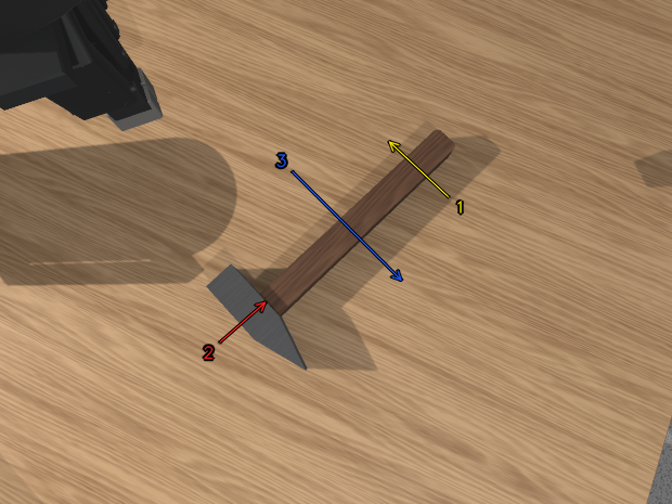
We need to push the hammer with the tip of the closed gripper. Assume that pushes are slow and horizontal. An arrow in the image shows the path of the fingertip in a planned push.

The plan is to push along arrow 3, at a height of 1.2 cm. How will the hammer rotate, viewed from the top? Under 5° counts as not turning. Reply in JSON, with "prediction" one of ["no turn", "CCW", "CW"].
{"prediction": "CW"}
